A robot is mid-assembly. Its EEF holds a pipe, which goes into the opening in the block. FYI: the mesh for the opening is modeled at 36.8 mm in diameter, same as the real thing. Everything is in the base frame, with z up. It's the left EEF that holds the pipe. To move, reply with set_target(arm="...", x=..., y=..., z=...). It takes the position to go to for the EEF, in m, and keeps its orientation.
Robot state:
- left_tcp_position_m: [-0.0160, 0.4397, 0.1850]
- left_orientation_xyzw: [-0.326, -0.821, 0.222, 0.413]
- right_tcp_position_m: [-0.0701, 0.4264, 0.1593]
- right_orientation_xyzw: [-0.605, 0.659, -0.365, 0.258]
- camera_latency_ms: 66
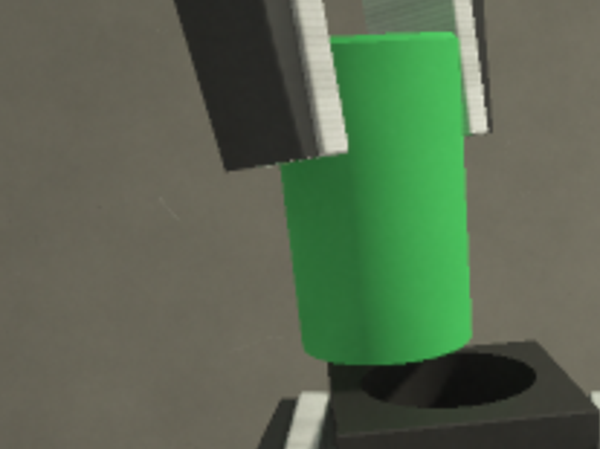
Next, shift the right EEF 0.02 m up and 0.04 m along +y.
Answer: set_target(arm="right", x=-0.0701, y=0.4664, z=0.1793)
